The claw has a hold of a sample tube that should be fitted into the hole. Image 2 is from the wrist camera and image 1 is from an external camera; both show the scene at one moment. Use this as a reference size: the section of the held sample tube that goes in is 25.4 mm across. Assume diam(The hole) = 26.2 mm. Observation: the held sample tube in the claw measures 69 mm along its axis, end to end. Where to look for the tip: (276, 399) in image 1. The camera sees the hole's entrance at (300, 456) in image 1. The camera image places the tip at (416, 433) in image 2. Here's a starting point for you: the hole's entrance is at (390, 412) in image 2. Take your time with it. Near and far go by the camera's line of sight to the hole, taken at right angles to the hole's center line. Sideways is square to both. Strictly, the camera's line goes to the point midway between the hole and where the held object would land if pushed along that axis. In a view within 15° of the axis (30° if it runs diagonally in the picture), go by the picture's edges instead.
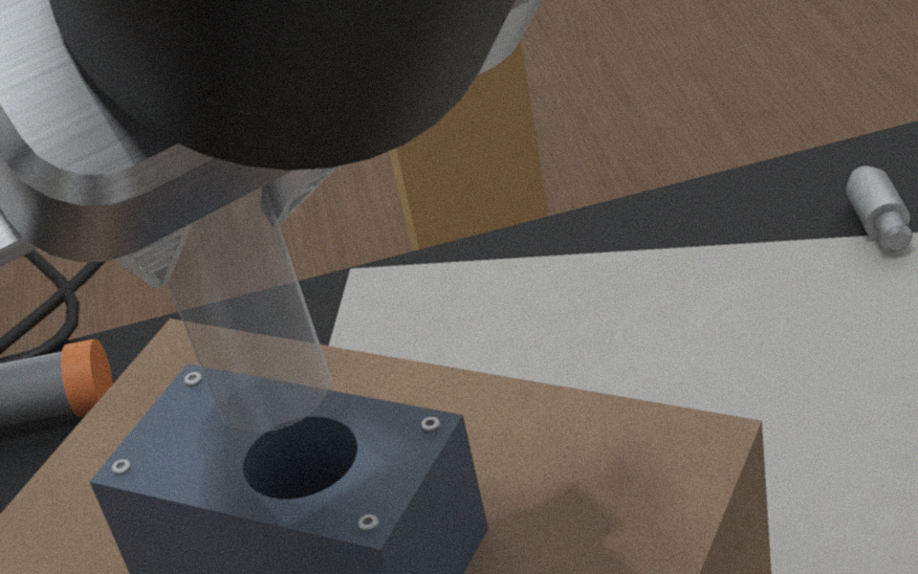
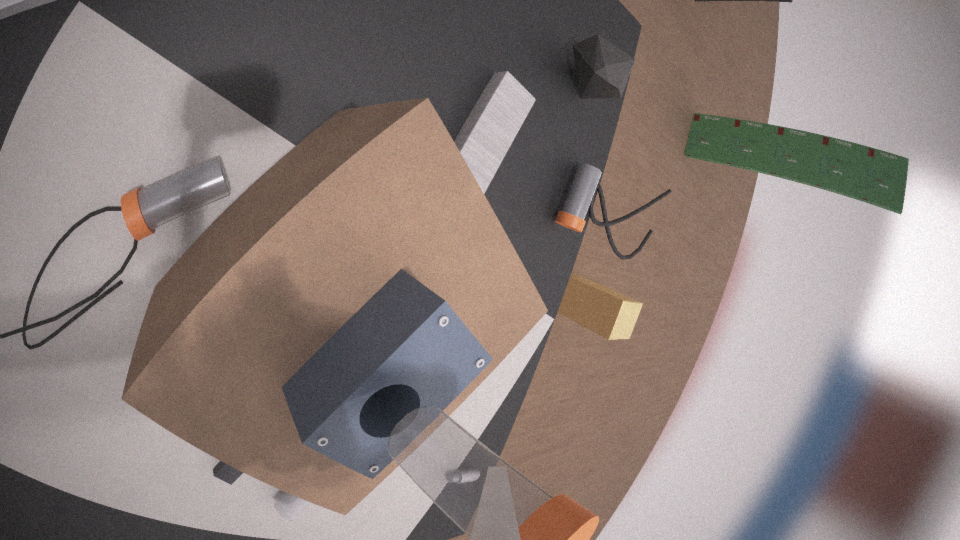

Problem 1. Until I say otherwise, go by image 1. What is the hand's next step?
Swing the sample tube's back end 2 degrees right and 6 degrees to the near side, pivoting on its tip. Shift the sample tube 1.1 mm right and 2.7 mm to the near side. Then push it straight in.
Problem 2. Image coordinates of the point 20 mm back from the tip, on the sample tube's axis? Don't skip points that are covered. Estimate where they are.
(249, 324)
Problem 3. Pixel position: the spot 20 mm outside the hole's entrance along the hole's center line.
(279, 390)
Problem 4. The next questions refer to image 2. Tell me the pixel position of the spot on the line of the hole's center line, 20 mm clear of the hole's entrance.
(415, 444)
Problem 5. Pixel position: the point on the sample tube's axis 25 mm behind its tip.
(460, 474)
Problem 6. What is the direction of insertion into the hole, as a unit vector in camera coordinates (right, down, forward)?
[-0.58, -0.31, 0.76]
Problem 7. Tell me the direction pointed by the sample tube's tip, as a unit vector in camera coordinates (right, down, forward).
[-0.66, -0.28, 0.70]
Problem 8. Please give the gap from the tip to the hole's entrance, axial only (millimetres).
15.6
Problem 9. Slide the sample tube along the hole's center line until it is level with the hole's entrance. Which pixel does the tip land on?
(397, 409)
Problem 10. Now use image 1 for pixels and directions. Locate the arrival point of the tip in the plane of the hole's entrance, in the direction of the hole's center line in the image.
(293, 450)
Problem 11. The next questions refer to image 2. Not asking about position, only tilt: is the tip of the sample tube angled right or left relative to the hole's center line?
left
